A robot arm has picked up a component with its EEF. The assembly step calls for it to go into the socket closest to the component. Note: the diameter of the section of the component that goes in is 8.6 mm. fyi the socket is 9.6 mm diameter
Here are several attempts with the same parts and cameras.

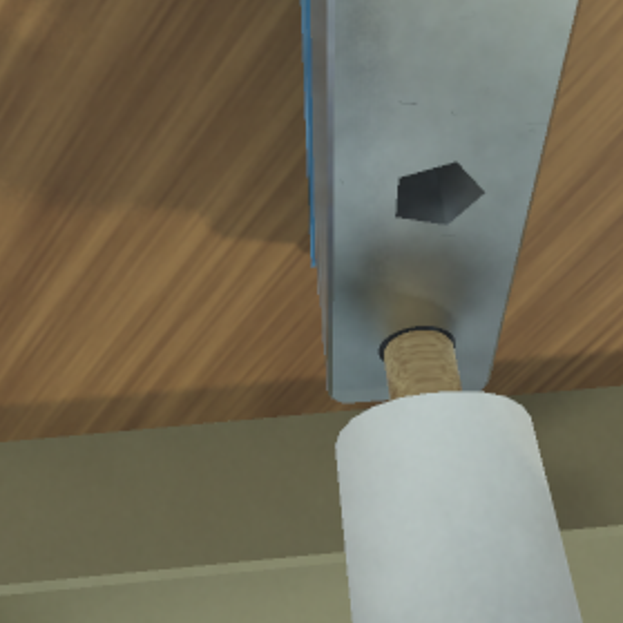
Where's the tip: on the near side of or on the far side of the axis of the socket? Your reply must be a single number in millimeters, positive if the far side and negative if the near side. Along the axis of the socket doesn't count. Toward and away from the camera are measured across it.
0

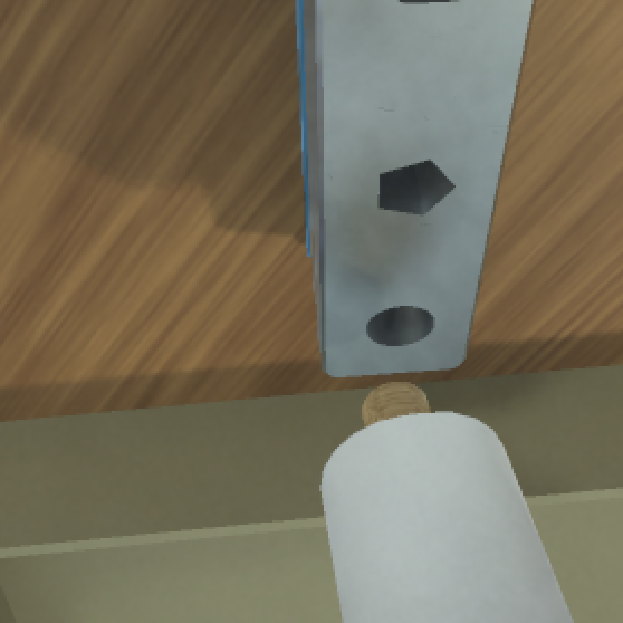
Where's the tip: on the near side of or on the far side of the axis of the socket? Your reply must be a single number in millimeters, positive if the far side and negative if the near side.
+1

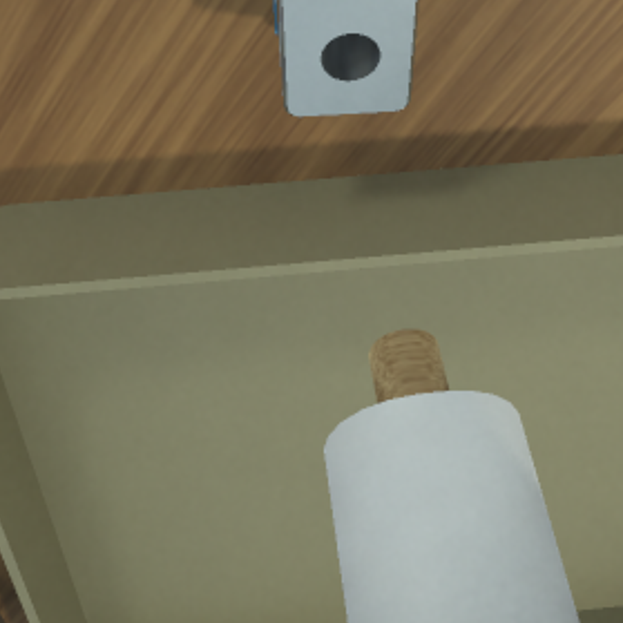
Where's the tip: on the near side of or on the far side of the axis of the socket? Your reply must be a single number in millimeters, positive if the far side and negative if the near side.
+1

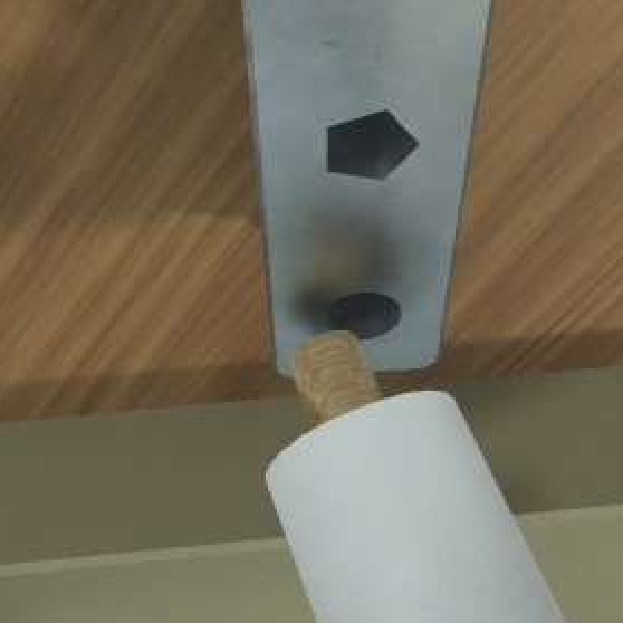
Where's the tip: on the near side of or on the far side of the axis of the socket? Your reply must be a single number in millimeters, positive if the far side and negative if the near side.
+1

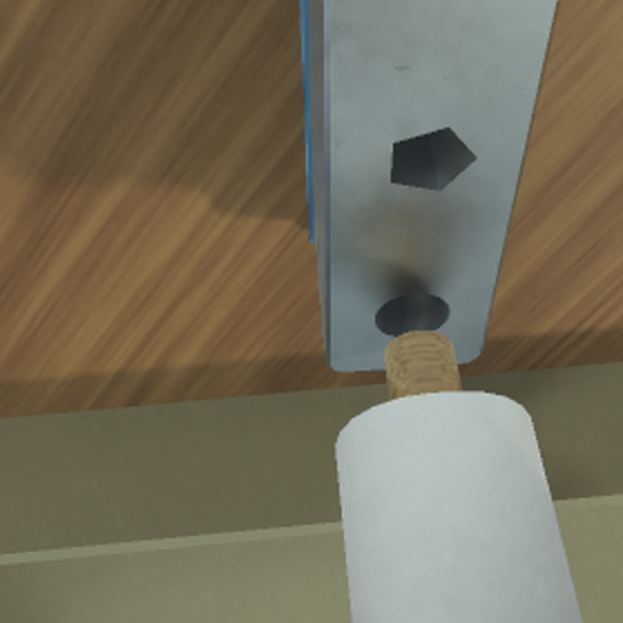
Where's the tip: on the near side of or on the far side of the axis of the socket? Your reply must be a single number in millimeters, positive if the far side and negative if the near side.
0

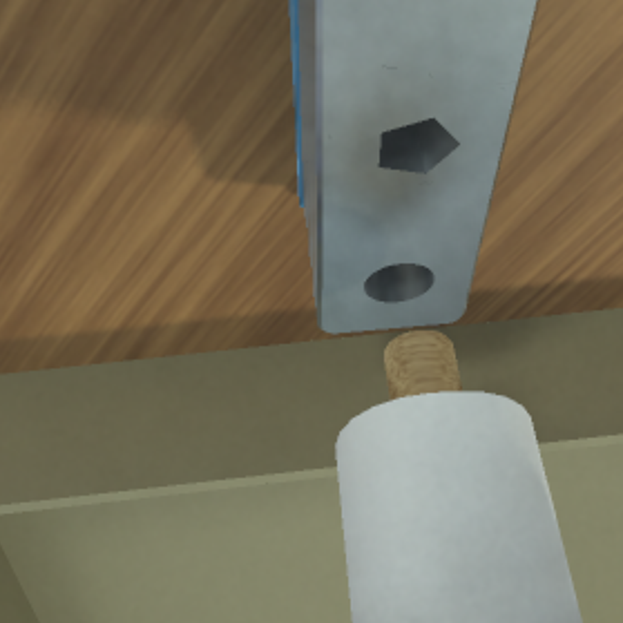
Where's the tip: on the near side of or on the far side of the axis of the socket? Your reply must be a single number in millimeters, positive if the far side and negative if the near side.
-4
